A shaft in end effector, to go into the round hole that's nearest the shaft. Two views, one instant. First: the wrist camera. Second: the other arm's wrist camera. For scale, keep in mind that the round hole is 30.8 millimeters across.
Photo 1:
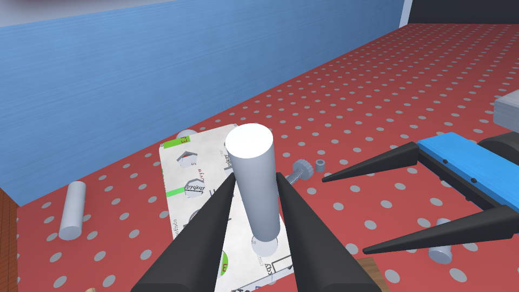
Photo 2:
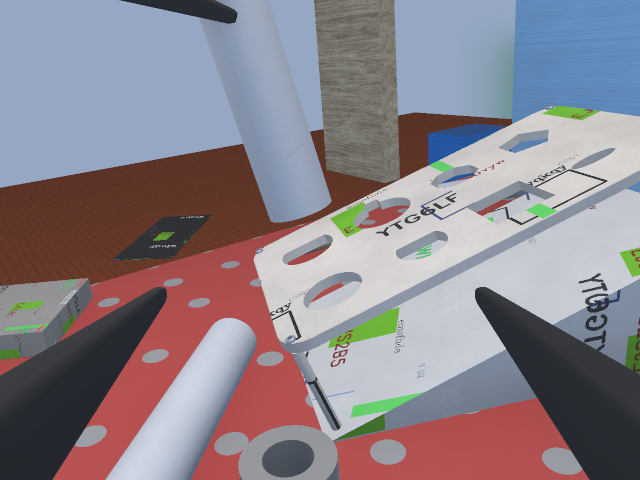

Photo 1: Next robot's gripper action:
Swing the shaft's rear end 7° right and 4° towards the camera, pivoting on its tip. Move the shaft 2.8 mm towards the camera. Then slide it straight in.
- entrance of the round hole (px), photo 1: (264, 242)
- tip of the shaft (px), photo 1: (265, 227)
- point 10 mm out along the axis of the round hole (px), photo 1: (264, 240)
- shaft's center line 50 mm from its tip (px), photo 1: (261, 203)
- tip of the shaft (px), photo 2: (300, 209)
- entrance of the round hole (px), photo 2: (332, 290)
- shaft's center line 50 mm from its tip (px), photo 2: (264, 102)
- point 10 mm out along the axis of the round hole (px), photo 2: (324, 273)
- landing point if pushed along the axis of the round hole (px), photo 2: (337, 288)
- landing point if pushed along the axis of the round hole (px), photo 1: (264, 240)
